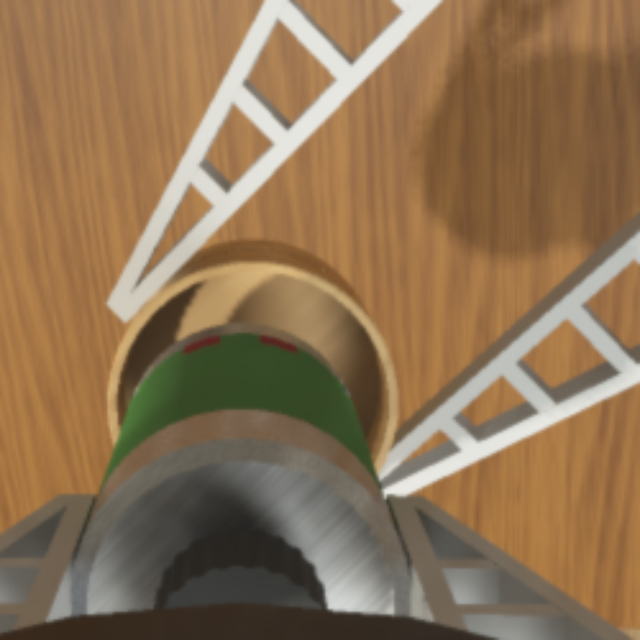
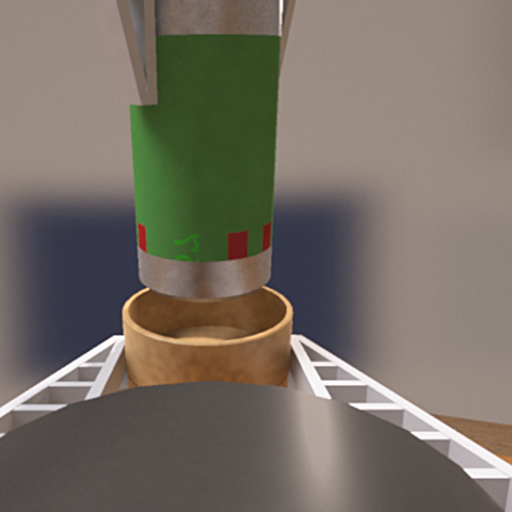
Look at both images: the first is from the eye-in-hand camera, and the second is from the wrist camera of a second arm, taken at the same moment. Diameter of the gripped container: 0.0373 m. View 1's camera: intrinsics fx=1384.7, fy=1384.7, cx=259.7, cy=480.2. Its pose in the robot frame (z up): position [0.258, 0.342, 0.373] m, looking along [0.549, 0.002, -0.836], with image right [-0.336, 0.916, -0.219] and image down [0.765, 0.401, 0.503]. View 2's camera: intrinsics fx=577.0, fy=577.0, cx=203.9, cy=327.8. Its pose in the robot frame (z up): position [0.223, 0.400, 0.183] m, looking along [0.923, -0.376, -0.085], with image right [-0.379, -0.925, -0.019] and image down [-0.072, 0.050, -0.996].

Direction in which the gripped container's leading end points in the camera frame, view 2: [0.01, 0.91, 0.42]
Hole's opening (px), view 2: [207, 306]
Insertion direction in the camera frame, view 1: [-0.01, -0.27, 0.96]
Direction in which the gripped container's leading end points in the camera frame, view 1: [-0.01, -0.27, 0.96]
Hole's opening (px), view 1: [253, 407]
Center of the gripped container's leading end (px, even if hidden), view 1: [241, 434]
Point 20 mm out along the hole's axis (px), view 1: [254, 436]
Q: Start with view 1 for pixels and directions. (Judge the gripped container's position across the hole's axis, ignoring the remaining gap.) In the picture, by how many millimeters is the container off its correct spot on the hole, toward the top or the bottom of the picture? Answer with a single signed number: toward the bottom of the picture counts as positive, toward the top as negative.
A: +3 mm
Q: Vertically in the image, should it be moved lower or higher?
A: Higher
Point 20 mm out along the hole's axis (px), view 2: [207, 238]
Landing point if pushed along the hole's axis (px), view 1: [241, 425]
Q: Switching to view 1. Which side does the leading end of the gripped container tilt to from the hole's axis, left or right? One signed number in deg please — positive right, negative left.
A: 0.0
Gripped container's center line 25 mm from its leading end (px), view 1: [241, 476]
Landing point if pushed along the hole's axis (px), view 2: [205, 301]
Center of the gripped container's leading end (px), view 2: [204, 280]
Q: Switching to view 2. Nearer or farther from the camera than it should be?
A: farther
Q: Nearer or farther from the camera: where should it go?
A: nearer
